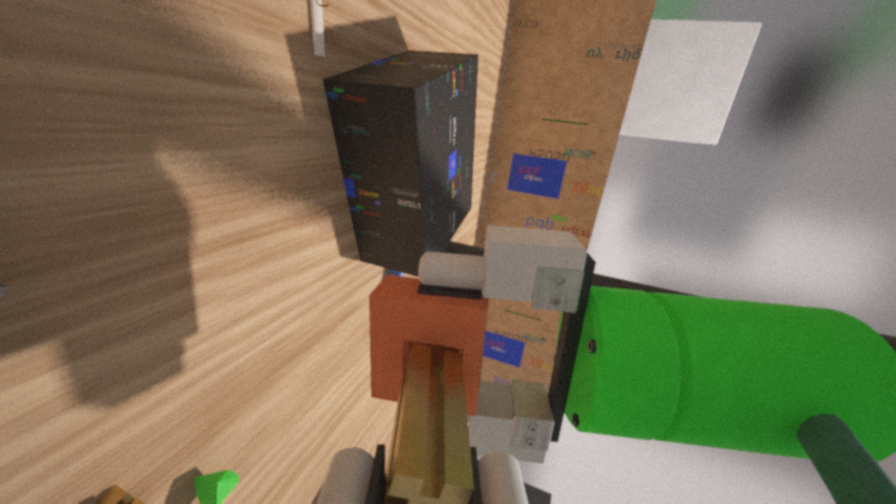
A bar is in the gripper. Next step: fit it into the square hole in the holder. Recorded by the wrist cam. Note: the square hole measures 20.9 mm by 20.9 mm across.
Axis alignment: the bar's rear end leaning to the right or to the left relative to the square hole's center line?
Right
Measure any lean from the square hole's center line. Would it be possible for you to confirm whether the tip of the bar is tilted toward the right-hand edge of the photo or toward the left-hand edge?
It is tilted toward the left-hand edge.
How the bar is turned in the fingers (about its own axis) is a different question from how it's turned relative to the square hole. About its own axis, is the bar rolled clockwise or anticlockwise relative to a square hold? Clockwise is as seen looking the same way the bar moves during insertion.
Clockwise
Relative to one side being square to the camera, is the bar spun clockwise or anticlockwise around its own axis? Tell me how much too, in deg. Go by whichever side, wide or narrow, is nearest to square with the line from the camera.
Clockwise, 13°
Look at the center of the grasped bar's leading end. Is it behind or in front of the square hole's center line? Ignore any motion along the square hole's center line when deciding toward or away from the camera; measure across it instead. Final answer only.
In front
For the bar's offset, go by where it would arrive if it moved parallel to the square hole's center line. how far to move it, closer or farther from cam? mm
farther, 2 mm
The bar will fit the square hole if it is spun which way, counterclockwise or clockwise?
counterclockwise
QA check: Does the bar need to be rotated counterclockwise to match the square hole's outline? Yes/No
Yes
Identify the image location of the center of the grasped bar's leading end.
(430, 368)
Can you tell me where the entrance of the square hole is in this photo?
(431, 369)
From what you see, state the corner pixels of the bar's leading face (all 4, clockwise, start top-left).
(412, 342), (461, 354), (447, 393), (400, 382)
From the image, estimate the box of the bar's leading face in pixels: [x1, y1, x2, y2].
[400, 342, 461, 393]
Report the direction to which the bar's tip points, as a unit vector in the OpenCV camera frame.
[-0.02, -0.34, 0.94]
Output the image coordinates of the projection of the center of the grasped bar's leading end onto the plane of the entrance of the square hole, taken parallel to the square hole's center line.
(432, 364)
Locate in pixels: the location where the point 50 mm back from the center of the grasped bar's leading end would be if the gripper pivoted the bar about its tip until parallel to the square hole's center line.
(388, 486)
